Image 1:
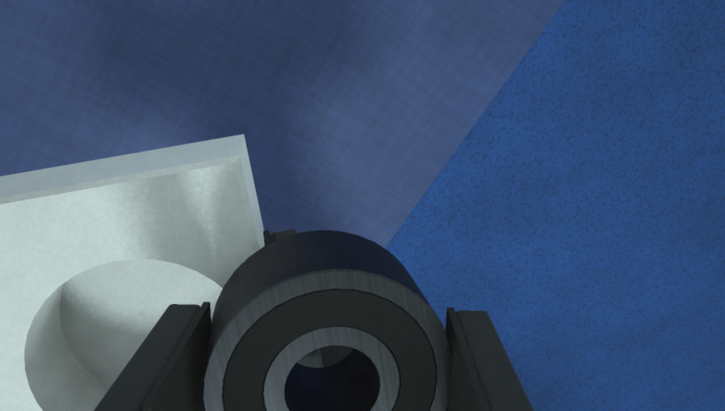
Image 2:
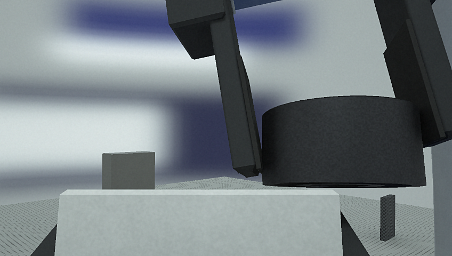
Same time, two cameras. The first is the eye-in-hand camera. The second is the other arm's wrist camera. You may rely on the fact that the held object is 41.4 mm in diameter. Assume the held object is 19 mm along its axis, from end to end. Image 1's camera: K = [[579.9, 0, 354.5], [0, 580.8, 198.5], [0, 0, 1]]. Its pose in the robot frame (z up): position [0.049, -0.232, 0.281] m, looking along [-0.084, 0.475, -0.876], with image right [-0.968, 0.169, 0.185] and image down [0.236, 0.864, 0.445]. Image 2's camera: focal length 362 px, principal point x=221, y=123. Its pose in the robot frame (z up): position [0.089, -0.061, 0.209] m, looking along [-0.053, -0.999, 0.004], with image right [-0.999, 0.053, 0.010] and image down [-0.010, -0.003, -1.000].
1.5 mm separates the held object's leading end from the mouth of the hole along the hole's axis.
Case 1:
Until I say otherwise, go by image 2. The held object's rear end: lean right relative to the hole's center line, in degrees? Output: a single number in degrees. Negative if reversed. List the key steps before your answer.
Leading end at x=339, y=185
10 mm back along its center line: x=337, y=148
If it were straight, that would be at x=336, y=148
The difference has a component of 0.5 px right
At about 3.75 px/mm, that's 0.5 / 3.75 = 0.1 mm
Its rear end leans asin(0.1 / 10) = 1° that way, so its leading end points left
=> 1
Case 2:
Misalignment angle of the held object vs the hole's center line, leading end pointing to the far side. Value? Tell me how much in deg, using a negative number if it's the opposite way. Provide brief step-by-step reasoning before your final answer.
Leading end at x=339, y=185
10 mm back along its center line: x=337, y=148
If it were straight, that would be at x=336, y=148
The difference has a component of 0.1 px to the far side
At about 0.74 px/mm, that's 0.1 / 0.74 = 0.1 mm
Its rear end leans asin(0.1 / 10) = 1° that way, so its leading end points to the near side
=> -1
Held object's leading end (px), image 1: x=320, y=331
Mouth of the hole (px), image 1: x=144, y=362
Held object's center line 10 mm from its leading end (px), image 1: x=326, y=358
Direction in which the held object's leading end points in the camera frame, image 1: [-0.16, -0.26, 0.95]
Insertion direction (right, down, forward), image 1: [-0.15, -0.27, 0.95]
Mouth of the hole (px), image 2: x=214, y=191
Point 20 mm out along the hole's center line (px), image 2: x=214, y=118
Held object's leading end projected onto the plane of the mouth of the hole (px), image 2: x=339, y=191
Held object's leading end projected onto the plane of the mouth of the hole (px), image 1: x=319, y=327
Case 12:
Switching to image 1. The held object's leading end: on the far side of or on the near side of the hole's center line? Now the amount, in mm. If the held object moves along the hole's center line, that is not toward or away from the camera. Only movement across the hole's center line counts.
9.3 mm to the near side
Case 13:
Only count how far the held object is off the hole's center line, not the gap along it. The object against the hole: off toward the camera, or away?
toward the camera
